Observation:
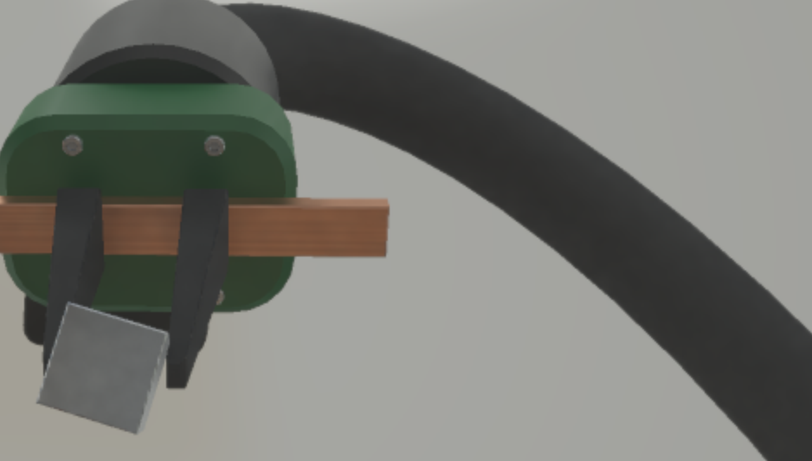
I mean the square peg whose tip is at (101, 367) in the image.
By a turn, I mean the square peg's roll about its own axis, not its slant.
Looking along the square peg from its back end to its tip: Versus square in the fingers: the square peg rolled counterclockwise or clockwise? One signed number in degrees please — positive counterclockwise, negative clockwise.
16
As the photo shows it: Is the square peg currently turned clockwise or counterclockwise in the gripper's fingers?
clockwise
